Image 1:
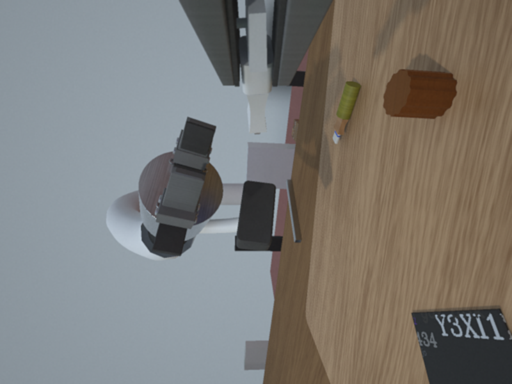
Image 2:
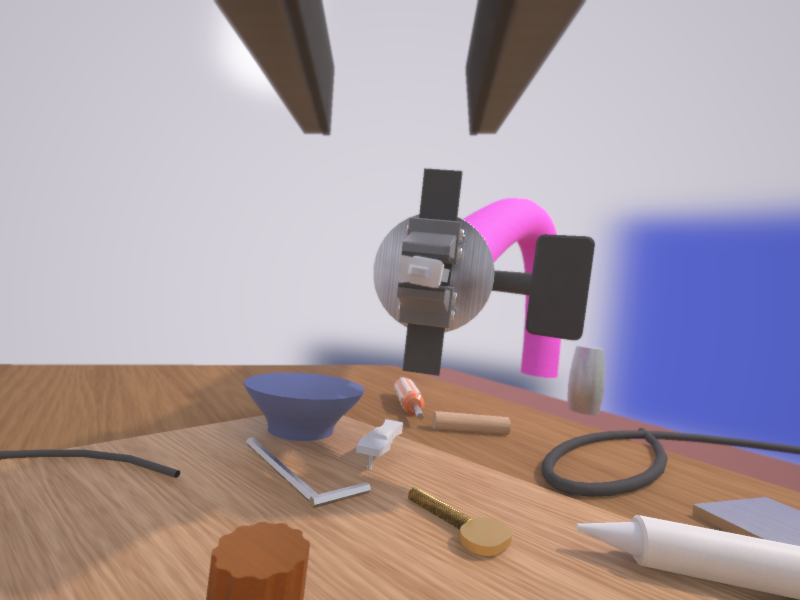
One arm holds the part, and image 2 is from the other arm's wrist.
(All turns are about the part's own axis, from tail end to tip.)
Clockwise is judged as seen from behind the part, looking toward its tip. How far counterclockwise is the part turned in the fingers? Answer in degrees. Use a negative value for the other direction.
+5
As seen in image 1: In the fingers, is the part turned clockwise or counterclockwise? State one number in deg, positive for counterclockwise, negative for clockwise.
+5
